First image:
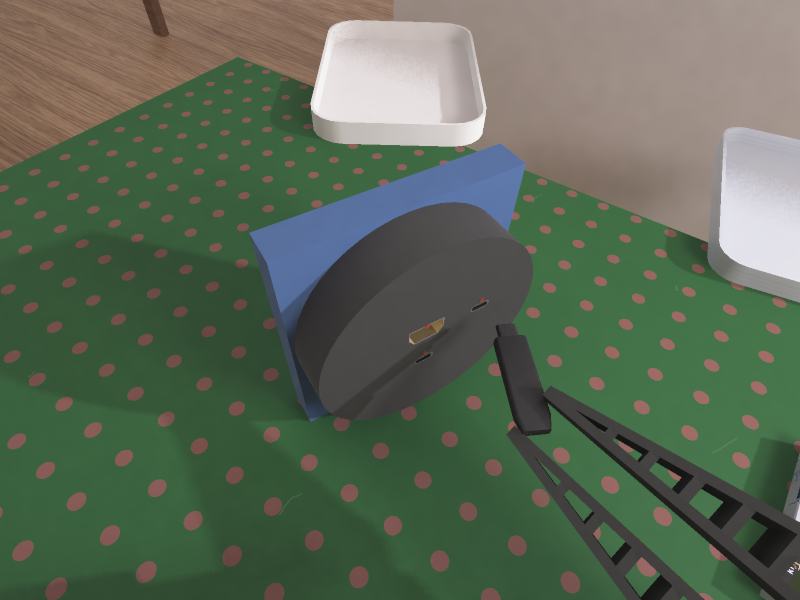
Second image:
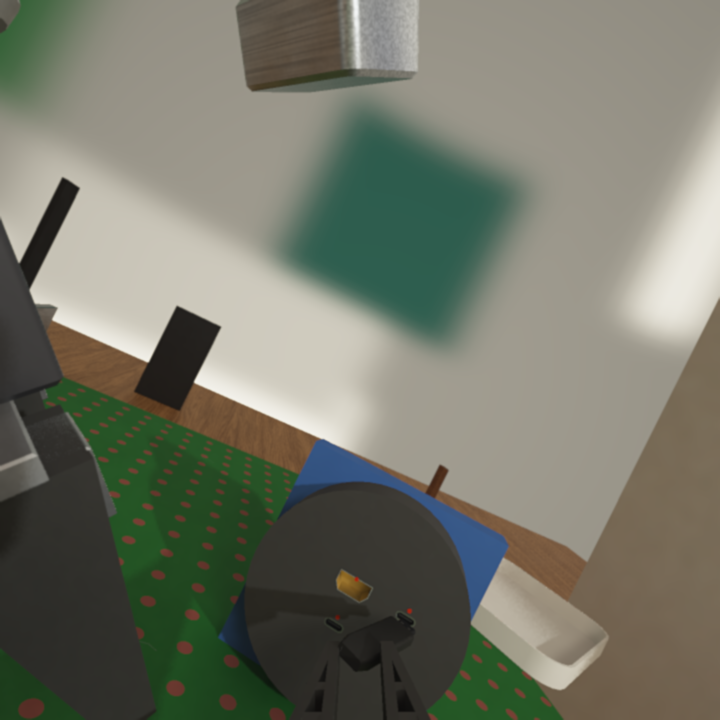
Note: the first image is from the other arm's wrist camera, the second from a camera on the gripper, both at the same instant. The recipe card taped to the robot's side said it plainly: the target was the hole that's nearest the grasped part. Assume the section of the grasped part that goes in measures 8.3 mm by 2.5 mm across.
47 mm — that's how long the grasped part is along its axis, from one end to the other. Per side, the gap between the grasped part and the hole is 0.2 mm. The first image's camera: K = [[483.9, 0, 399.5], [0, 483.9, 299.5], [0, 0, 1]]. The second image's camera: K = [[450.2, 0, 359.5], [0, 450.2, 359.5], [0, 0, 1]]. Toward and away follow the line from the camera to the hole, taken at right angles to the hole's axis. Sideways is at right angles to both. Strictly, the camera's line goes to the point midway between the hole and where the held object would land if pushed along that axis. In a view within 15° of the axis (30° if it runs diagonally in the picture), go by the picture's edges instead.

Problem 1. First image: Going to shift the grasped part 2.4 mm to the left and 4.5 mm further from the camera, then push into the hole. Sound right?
No. Swing the grasped part's back end 22 degrees to the right and 14 degrees further from the camera, pivoting on its tip. Then make that move, and push it straight in.
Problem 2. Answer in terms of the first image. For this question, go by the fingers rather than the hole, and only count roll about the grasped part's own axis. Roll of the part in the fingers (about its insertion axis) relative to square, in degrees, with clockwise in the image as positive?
31°
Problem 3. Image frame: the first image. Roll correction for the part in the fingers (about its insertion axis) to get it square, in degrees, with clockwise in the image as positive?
-31°
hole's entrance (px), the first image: (479, 305)
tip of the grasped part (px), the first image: (505, 325)
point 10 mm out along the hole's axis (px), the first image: (493, 321)
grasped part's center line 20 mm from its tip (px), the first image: (517, 367)
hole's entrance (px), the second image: (405, 618)
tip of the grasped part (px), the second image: (407, 626)
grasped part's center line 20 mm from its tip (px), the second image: (385, 638)
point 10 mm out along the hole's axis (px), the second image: (404, 629)
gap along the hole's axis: 16.5 mm
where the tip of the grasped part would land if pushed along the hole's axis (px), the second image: (409, 608)
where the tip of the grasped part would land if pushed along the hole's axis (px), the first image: (480, 298)
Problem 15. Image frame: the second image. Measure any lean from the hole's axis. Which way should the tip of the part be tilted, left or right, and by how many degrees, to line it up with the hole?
Left, 24 degrees
